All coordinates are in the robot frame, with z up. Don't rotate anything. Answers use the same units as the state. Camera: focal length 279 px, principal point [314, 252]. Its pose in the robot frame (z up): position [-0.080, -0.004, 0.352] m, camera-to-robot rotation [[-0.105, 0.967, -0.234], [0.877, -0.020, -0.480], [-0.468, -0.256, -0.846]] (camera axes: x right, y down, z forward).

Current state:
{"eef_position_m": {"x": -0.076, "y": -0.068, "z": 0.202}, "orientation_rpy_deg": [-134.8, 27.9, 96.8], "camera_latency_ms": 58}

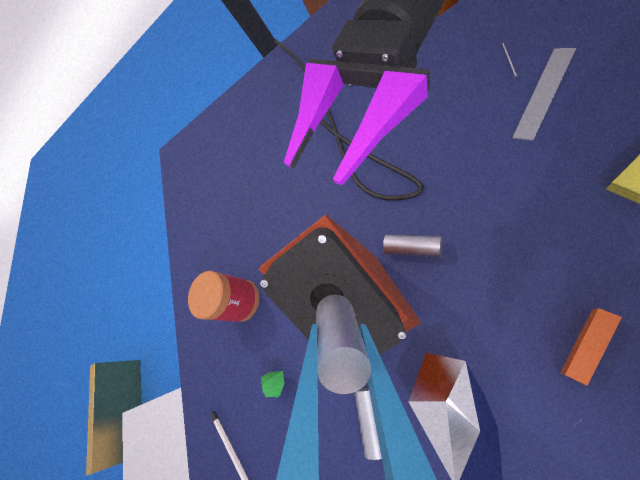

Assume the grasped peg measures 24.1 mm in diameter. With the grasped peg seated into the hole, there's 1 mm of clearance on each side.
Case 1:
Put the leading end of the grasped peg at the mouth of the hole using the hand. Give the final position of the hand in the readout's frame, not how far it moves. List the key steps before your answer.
Now at {"x": -0.076, "y": -0.068, "z": 0.202}
Move by {"x": -0.010, "y": -0.017, "z": -0.021}
x: -0.076 - 0.010 = -0.086
y: -0.068 - 0.017 = -0.085
z: 0.202 - 0.021 = 0.181
=> {"x": -0.086, "y": -0.085, "z": 0.181}

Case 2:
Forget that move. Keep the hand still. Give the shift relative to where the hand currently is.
{"x": 0.000, "y": 0.000, "z": 0.000}
